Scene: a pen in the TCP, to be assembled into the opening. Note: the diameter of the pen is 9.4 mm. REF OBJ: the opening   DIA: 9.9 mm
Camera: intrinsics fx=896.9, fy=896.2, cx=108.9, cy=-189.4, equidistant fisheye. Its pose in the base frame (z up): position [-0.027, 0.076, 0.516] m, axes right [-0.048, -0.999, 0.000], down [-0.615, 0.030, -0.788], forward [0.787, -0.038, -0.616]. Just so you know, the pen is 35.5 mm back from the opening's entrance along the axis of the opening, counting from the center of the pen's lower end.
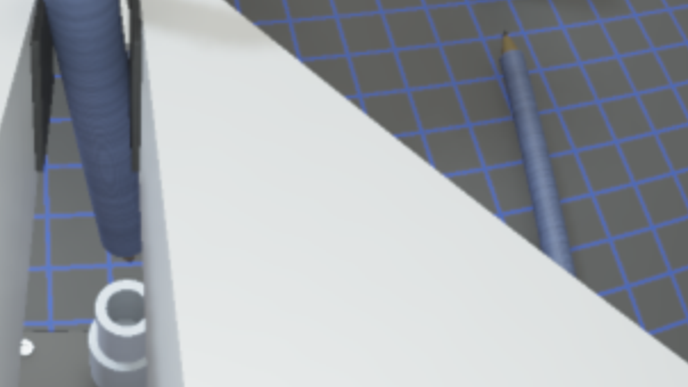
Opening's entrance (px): (126, 307)
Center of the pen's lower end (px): (130, 260)
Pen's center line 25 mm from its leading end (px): (120, 207)
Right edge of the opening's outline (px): (148, 308)
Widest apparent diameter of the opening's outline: 43 px
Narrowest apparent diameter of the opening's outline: 38 px
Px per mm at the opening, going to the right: 4.3
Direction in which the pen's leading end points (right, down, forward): [0.09, 0.78, 0.62]
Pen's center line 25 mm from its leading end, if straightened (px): (132, 206)
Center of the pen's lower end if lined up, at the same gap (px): (129, 248)
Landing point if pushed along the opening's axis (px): (127, 318)
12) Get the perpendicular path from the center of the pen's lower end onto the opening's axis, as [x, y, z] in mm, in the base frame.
[2.9, -0.1, 0.0]
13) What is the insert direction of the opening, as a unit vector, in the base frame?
[0.00, 0.00, -1.00]
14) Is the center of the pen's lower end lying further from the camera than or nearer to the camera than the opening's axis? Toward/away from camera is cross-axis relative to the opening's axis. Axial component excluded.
Nearer
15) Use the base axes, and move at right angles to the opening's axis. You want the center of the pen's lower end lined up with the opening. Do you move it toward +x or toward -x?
+x
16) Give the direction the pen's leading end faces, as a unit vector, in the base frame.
[0.00, -0.09, -1.00]
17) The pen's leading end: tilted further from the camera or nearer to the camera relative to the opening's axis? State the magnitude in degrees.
Further, 0.7 degrees
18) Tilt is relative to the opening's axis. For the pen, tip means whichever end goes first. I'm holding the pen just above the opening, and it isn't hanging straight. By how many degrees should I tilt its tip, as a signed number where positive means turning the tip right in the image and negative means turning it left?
-5.1°
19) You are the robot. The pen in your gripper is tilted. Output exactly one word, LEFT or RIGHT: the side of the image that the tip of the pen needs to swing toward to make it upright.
LEFT
